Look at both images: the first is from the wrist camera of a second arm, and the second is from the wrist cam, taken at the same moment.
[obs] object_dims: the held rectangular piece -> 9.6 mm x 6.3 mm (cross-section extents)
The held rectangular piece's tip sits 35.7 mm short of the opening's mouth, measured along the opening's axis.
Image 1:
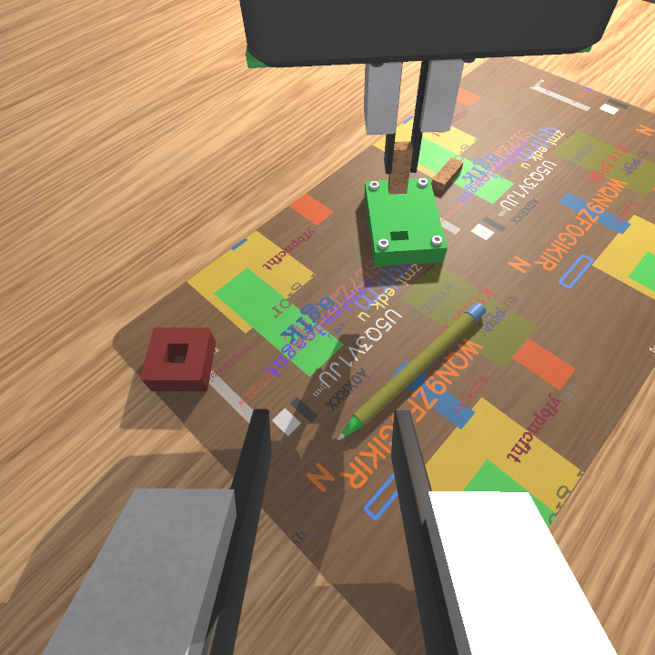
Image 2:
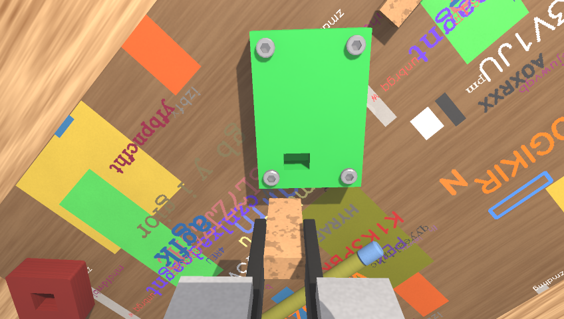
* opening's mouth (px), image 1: x=399, y=235
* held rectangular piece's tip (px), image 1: x=397, y=189
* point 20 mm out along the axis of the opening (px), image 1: x=402, y=211
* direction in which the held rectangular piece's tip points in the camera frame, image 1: [0.03, 0.53, 0.85]
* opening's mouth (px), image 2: x=296, y=161
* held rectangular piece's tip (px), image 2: x=284, y=207
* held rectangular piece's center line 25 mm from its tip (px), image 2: x=284, y=261
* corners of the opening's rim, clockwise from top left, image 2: x=283, y=153, x=309, y=153, x=309, y=169, x=283, y=170
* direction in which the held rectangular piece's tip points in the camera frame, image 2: [0.01, -0.39, 0.92]
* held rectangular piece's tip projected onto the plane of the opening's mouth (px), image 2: x=285, y=161
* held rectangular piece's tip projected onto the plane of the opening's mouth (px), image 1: x=391, y=236
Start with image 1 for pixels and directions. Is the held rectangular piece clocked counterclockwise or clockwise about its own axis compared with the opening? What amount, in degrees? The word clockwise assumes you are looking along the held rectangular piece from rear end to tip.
clockwise, 1.8°
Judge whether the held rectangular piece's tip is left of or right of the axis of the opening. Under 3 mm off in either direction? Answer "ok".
left
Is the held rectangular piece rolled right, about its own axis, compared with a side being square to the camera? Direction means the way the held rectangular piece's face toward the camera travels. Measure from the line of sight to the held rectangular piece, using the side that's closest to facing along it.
yes
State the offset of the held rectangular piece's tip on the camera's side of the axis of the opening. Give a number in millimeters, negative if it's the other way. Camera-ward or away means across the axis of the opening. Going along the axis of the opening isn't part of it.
1.0
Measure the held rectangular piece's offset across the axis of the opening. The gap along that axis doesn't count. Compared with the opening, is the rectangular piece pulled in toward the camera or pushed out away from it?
Pulled in
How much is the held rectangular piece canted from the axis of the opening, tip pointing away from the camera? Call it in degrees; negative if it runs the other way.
0.0
